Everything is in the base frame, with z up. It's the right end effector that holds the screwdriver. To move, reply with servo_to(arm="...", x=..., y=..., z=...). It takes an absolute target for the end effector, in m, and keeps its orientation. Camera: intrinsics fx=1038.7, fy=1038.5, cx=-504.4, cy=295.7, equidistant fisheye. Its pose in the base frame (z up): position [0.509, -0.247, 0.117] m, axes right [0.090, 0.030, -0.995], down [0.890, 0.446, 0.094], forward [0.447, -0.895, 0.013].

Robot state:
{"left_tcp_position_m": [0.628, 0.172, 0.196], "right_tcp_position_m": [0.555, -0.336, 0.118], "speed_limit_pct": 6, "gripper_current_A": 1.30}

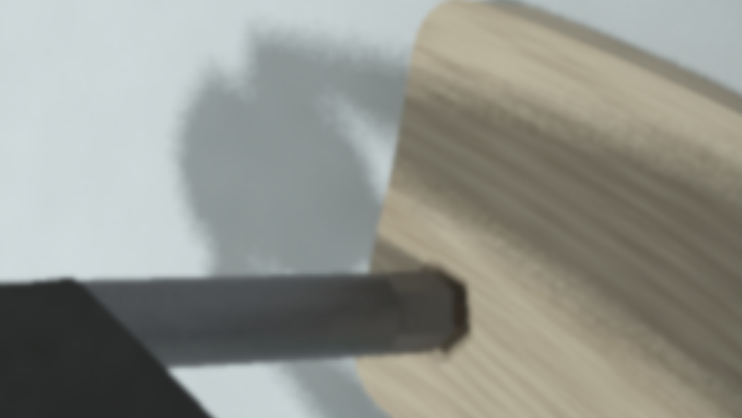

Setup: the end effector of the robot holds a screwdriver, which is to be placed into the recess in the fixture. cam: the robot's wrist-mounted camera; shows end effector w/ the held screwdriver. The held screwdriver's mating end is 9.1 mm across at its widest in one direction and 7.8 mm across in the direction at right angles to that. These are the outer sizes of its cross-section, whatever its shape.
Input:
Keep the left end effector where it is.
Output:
servo_to(arm="left", x=0.628, y=0.172, z=0.196)

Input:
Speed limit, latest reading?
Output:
6%
